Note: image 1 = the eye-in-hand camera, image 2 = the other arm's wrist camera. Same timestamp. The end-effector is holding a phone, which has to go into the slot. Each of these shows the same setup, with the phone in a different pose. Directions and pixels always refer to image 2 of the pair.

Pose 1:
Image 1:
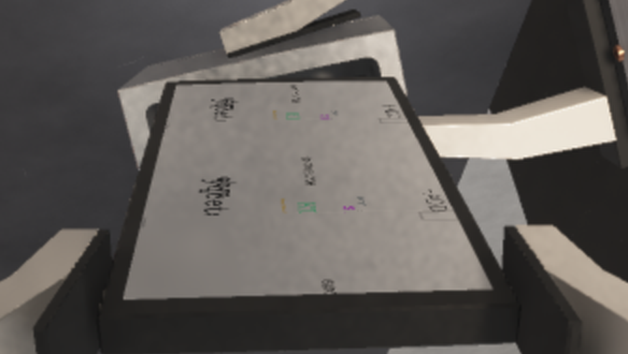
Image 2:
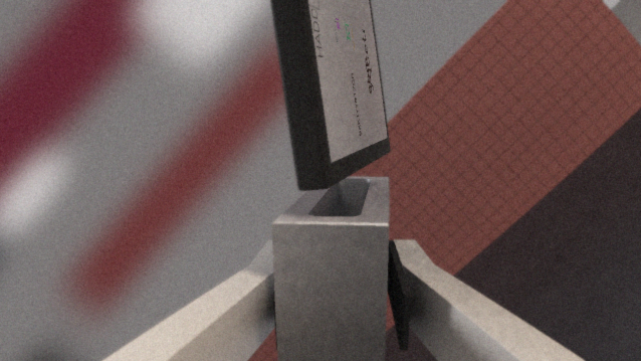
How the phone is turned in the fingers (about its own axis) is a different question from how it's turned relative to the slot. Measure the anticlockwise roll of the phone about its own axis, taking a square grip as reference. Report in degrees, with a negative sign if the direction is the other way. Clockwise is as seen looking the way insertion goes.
0

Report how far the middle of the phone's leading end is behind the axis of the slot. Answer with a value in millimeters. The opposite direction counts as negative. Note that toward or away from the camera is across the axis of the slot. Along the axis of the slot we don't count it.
-6

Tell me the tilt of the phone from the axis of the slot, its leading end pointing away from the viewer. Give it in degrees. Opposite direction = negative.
1

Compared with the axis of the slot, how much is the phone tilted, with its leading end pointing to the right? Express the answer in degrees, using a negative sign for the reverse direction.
8

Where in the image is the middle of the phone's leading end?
(354, 167)

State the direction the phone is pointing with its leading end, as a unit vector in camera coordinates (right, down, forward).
[0.13, 0.94, 0.31]

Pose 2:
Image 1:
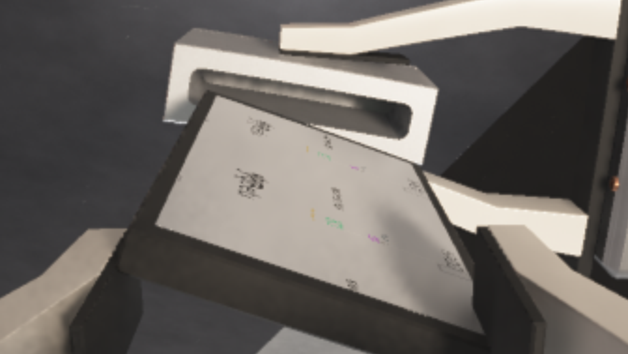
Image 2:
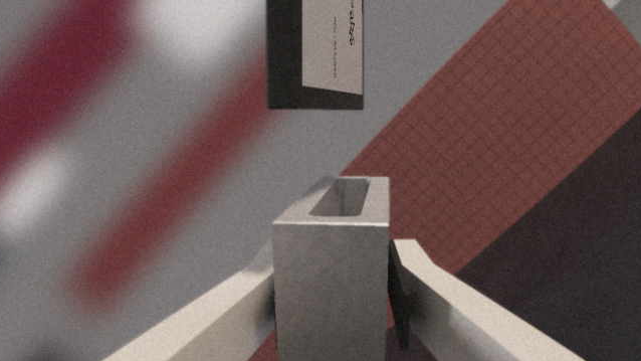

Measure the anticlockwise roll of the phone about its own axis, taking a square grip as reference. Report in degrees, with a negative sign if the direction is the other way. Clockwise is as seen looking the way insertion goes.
-20

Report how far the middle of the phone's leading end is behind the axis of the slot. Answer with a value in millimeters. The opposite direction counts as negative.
-3

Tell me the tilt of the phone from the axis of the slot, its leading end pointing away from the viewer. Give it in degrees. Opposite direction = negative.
0

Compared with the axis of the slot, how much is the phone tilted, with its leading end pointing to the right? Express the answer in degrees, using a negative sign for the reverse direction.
0

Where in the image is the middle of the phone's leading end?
(325, 109)

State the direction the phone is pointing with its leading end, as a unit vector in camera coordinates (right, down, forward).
[0.00, 0.95, 0.31]

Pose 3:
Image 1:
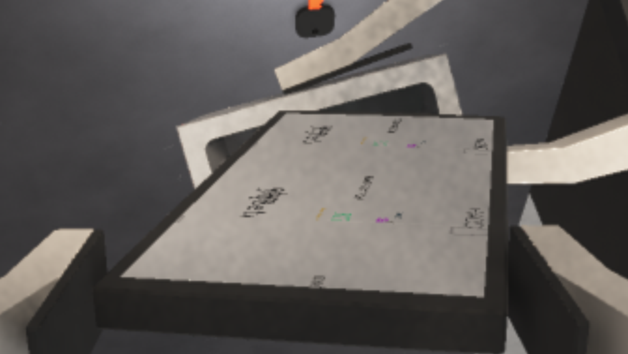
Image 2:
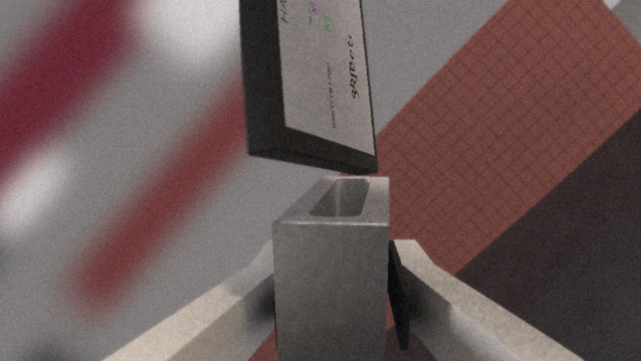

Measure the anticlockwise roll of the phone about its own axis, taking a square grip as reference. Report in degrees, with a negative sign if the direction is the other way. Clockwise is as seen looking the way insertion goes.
1

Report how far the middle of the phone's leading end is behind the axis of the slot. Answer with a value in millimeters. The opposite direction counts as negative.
-19

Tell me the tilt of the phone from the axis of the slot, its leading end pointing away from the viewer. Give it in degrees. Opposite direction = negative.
-12

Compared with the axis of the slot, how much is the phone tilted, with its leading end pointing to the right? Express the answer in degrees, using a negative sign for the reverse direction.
5

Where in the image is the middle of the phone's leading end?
(327, 166)

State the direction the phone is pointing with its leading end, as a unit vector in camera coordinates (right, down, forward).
[0.08, 0.99, 0.09]

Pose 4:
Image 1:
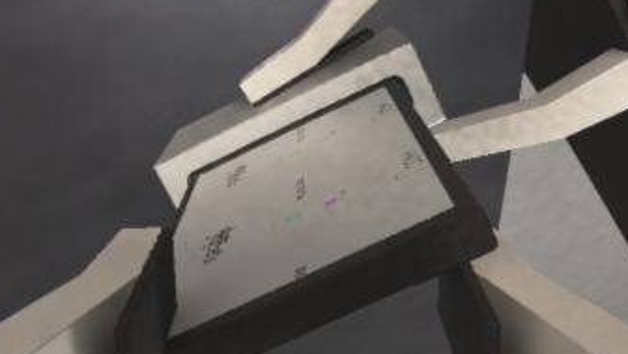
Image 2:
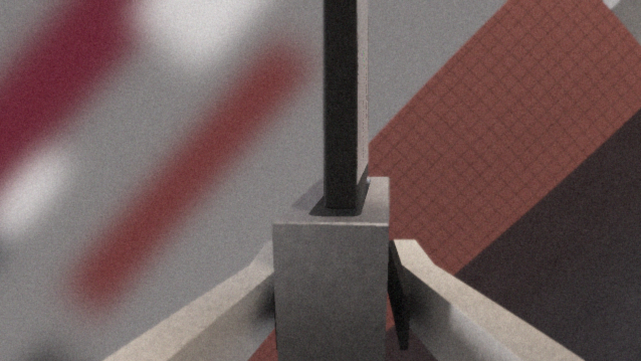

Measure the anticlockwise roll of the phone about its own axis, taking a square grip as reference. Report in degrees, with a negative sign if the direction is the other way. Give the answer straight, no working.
26

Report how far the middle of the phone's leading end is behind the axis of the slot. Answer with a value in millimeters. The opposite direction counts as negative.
0

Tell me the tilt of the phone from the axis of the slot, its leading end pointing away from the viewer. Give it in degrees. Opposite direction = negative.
0

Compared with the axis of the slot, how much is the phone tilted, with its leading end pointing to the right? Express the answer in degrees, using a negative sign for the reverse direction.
0

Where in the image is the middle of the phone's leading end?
(350, 188)

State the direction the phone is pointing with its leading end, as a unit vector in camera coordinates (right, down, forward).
[0.00, 0.95, 0.30]

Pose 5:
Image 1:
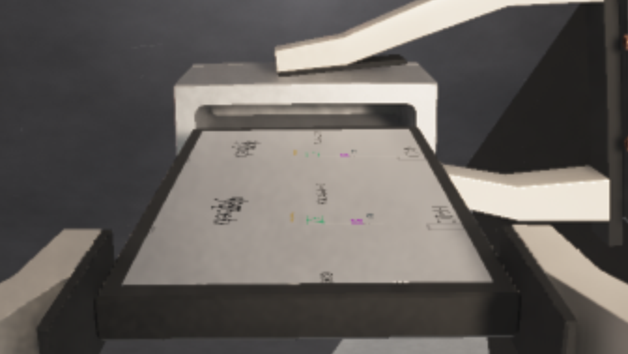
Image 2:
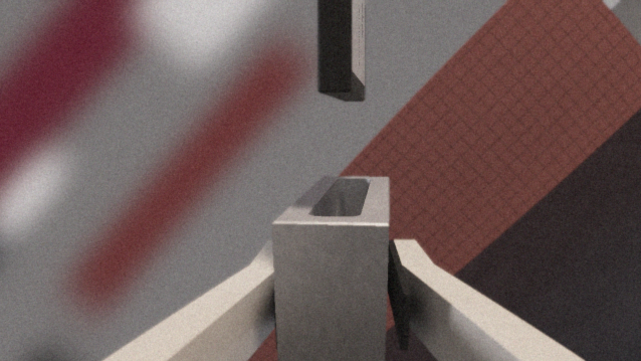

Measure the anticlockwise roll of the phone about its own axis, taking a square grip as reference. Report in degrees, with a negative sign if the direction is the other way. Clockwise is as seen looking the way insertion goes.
0

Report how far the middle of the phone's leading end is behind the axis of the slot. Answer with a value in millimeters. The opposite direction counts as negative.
0

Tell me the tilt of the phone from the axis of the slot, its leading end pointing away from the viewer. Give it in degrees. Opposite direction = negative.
0

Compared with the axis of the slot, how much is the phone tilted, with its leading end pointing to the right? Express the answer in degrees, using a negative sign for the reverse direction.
0

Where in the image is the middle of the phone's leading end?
(346, 98)

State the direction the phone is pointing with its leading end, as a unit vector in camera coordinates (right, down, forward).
[0.00, 0.95, 0.30]

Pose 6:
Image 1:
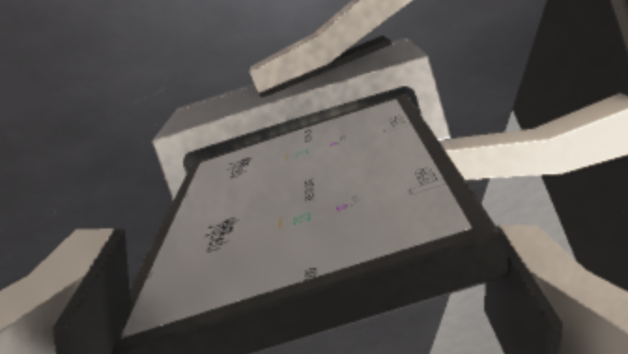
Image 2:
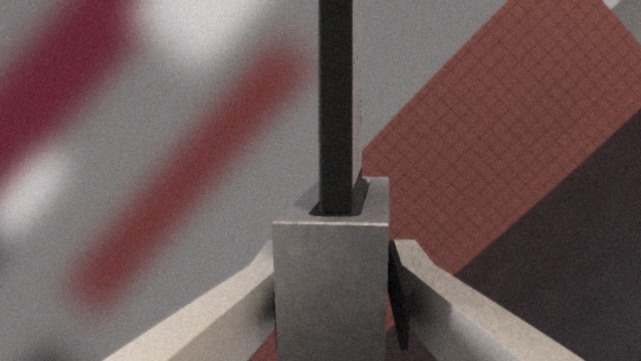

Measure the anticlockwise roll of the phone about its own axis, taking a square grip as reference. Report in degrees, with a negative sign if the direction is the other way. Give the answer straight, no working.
18

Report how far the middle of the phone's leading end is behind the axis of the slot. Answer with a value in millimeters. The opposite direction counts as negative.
0

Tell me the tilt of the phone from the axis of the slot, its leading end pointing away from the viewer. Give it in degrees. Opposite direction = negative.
0

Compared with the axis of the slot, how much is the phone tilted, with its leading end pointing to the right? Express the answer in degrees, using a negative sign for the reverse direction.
0

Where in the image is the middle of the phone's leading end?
(345, 192)

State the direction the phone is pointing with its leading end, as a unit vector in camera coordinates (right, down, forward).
[0.00, 0.95, 0.30]
